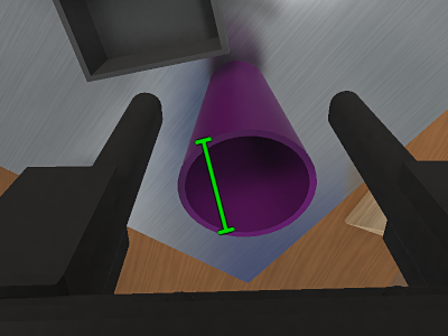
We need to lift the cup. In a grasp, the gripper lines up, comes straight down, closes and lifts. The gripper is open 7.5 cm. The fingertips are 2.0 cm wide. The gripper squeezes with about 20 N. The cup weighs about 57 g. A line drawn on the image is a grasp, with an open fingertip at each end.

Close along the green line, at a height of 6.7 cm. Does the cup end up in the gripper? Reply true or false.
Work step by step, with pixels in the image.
Open fingertips: [203, 140] and [226, 230]
Way in: a finger hits the cup at [185, 163].
Answer: false
